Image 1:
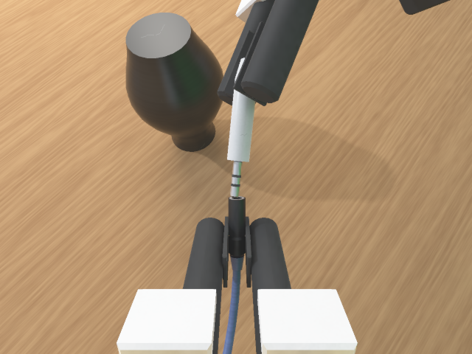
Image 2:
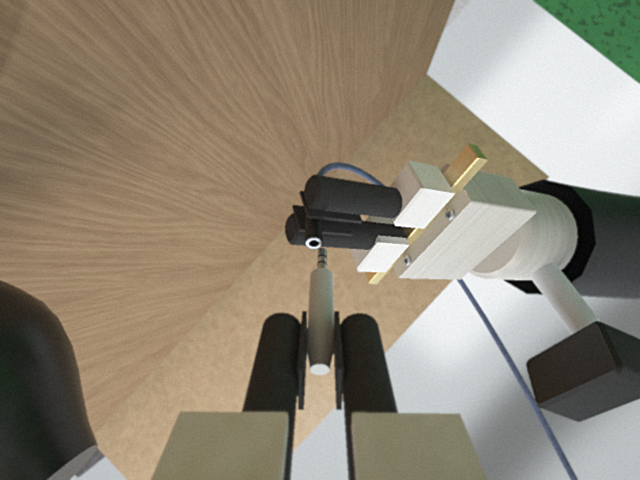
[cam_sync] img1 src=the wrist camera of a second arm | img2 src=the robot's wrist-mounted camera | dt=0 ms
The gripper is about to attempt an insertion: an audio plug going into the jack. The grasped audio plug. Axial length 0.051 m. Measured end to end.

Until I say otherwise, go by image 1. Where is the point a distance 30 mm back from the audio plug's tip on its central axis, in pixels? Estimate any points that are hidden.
(242, 118)
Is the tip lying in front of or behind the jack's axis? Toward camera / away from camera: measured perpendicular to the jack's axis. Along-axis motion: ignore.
In front
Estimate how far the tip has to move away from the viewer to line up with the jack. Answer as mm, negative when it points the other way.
+3.9
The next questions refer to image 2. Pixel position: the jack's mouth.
(313, 243)
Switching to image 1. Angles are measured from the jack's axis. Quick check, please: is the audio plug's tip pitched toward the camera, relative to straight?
Yes
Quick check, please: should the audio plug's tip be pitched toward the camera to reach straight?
No
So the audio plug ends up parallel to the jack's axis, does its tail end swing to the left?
Yes
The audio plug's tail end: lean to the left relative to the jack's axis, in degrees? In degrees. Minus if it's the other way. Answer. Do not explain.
-6
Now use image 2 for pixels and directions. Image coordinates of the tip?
(322, 250)
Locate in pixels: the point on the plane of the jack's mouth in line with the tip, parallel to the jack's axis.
(322, 247)
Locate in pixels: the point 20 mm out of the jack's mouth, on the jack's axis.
(314, 286)
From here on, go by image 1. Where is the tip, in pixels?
(234, 197)
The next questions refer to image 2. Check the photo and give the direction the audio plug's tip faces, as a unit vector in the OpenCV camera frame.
[0.02, -0.63, 0.77]
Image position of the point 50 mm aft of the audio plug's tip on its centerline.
(319, 366)
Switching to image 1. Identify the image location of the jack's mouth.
(236, 198)
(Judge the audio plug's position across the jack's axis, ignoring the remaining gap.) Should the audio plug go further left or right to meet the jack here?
right
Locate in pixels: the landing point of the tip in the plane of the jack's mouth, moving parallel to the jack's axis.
(234, 200)
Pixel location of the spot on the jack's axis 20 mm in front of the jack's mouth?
(236, 147)
